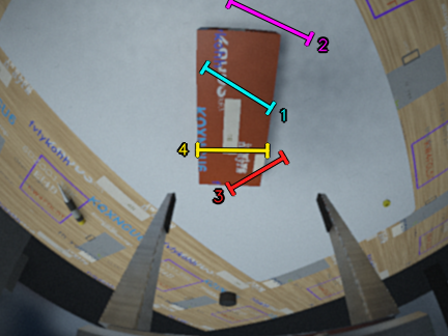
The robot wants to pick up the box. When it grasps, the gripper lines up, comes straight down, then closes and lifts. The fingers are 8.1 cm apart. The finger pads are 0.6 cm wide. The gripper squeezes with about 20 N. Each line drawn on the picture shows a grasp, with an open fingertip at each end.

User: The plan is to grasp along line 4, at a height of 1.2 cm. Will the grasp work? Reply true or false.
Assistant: true
